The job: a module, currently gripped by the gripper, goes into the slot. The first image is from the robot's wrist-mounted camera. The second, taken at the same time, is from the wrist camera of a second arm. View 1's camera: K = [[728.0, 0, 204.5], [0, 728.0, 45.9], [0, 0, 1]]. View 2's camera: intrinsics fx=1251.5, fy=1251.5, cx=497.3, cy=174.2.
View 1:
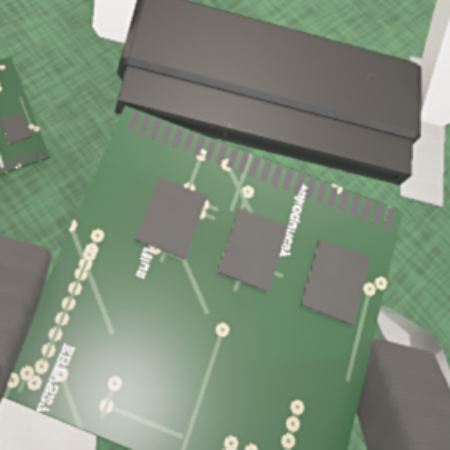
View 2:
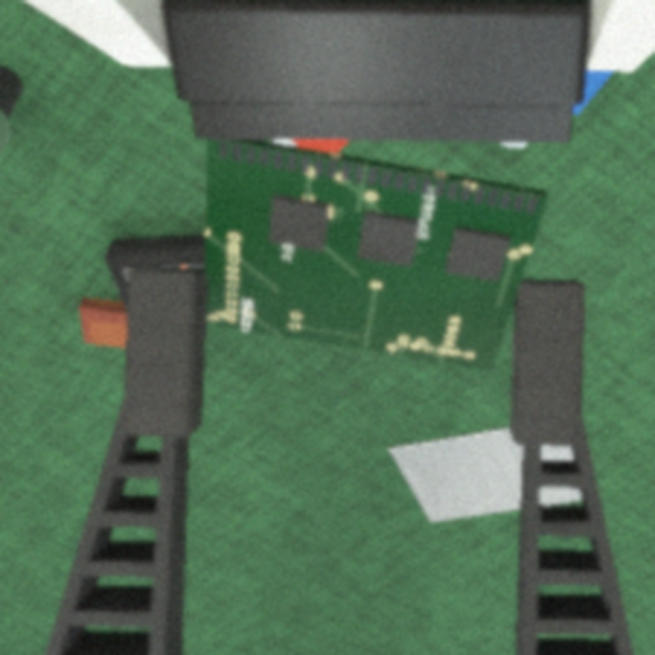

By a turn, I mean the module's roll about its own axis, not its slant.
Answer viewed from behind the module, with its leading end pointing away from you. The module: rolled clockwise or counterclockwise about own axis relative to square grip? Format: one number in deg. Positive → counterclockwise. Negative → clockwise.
5
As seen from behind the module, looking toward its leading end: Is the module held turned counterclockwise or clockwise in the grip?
counterclockwise
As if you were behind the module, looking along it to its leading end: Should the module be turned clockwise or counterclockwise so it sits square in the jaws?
clockwise
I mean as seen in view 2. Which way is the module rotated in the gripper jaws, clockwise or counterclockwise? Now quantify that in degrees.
clockwise, 5°
